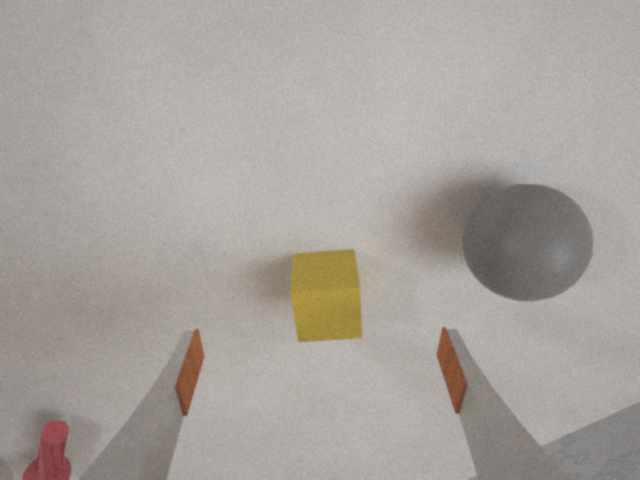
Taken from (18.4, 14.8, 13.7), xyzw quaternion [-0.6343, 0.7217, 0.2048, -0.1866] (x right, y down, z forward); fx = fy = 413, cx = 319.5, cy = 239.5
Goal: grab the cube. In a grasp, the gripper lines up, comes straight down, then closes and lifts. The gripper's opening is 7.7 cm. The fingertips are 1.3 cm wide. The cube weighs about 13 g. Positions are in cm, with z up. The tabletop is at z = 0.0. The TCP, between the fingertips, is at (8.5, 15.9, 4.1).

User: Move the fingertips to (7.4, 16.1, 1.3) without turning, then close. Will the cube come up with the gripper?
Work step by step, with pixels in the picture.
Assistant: Open fingertips: (221, 309) and (415, 307)
Their height above the table: 1.3 cm
Way in: clear.
The fingers overlap it by 1.2 cm from their tips.
Width at the pads: 2.4 cm
Once gripped, the pads press on it head-on.
Weight: about 13 g
Center of mass: (326, 294), 0.8 cm horizontally from the middle of where it's gripped
The pads can hold that.
Answer: Yes.
